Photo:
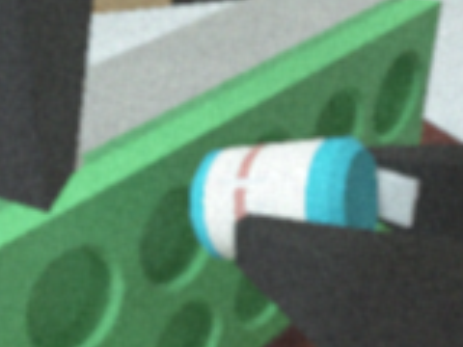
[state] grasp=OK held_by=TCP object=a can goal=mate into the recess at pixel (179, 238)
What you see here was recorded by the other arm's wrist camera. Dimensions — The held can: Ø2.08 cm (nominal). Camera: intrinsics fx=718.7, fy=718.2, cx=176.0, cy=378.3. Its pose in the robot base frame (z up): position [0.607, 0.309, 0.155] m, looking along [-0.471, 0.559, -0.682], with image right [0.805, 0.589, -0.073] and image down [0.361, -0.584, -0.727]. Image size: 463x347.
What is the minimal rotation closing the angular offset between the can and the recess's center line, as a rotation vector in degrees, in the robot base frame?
[2, 15, -12]
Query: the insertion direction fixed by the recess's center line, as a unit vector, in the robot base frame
[-0.99, 0.12, 0.00]
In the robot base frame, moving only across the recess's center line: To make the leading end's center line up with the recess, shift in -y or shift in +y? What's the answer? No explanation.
+y
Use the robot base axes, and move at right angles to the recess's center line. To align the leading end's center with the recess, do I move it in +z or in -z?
-z
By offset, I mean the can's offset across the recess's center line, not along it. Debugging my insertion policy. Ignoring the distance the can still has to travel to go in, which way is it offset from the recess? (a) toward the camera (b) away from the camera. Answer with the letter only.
a
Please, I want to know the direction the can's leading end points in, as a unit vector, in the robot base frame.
[-0.96, -0.10, -0.26]
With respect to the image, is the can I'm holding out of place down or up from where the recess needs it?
up
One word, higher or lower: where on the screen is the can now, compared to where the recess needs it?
higher
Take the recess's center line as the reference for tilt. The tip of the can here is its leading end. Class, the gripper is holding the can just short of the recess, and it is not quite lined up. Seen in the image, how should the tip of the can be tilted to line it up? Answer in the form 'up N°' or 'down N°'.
up 20°
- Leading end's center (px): (214, 206)
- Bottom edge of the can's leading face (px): (209, 248)
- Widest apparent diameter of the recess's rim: 103 px
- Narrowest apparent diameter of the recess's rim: 61 px
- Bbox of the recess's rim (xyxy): [144, 188, 213, 286]
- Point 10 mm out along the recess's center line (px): (214, 253)
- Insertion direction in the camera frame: [-0.73, -0.43, 0.53]
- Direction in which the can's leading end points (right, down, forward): [-0.81, -0.10, 0.57]
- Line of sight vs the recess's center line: 53°
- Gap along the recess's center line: 12.6 mm
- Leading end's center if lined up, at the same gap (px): (223, 257)
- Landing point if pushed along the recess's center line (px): (168, 188)
